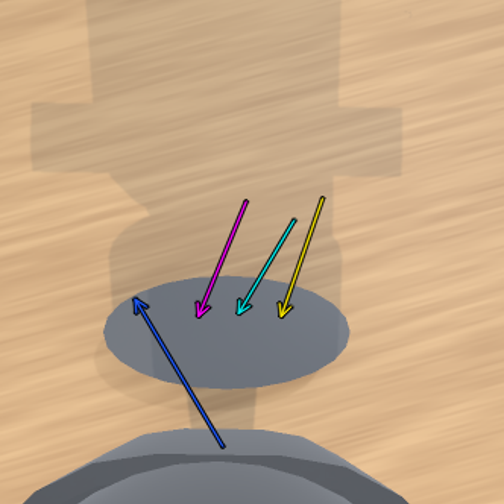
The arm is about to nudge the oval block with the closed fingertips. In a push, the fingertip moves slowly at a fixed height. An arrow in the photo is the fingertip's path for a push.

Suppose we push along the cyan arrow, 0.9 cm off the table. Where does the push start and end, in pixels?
From (294, 220) to (238, 313)

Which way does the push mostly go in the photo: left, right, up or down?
down

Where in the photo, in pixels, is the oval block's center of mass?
(226, 334)

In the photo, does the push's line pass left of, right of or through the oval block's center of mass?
Through it

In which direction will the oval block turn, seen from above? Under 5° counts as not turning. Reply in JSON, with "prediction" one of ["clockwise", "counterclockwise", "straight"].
{"prediction": "straight"}
